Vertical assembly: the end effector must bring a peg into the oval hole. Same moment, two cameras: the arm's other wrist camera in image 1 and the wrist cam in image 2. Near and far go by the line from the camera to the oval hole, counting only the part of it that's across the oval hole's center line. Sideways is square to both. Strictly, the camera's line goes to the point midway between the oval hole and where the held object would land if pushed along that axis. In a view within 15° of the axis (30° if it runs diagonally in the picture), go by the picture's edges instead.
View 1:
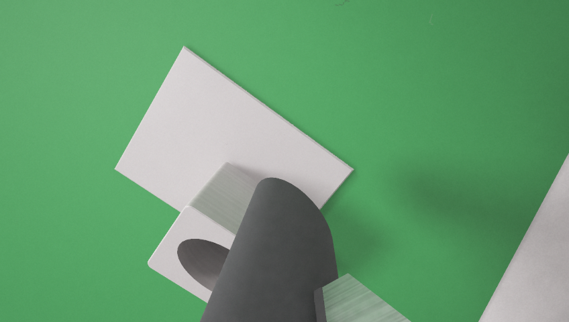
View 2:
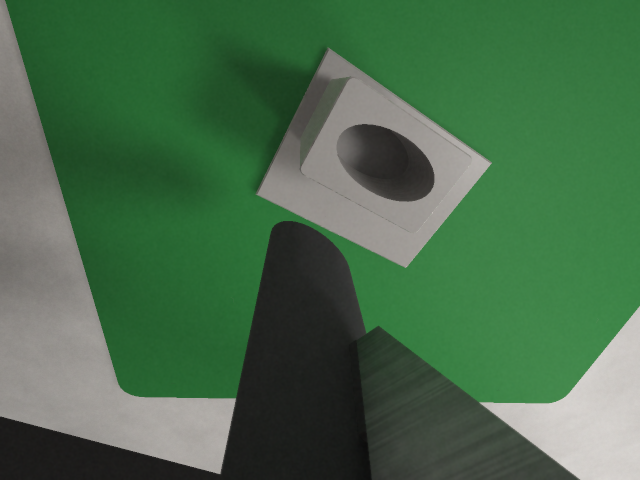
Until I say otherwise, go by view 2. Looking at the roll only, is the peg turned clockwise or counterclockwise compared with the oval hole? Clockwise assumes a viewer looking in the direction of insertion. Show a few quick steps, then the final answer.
Across its leading end, its midline runs from (293, 273) to (332, 242)
Matched to the oval hole, that would run from (300, 277) to (325, 238)
So it's rolled about 18° clockwise
=> Clockwise
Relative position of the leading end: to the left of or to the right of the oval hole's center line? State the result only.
Left
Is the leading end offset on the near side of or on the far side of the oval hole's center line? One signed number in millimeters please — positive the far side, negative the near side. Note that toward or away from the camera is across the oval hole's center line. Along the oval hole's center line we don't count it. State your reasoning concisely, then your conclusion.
View 2: leading end at (312, 258), oval hole at (387, 165)
View 1: leading end at (294, 222), oval hole at (220, 271)
Let g be the gap along the axis, d the offset away from view 2's camera, and s the offset to the right in view 2
s ≈ -32.3 mm
In view 2 it looks 3.2 mm out along the axis: 0.36 g + 0.82 d + 0.44 s = 3.2
In view 1 it looks -20.8 mm out along the axis: 0.62 g - 0.62 d + 0.48 s = -20.8
Solving: g = 8.8 mm, d = 17.4 mm
=> 17.4
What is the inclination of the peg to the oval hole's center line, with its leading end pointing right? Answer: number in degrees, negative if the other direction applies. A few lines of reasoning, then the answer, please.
Leading end at (312, 258)
50 mm back along its center line: (322, 414)
If it were straight, that would be at (322, 414)
The difference has a component of 0.0 px right
At about 5.69 px/mm, that's 0.0 / 5.69 = 0.0 mm
Its tail end leans asin(0.0 / 50) = 0° that way
=> 0
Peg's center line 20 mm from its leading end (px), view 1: (291, 259)
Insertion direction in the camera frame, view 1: [0.07, -0.30, 0.95]
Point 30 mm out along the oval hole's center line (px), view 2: (423, 199)
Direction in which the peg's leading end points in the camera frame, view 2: [-0.07, -0.46, 0.88]
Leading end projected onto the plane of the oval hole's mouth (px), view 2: (311, 245)
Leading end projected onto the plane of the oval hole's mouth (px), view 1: (295, 210)
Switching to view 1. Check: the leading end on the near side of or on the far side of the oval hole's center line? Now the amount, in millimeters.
Near side, 31.3 mm
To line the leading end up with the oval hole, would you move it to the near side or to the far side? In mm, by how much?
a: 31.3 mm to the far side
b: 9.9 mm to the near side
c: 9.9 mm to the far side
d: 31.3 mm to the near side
a
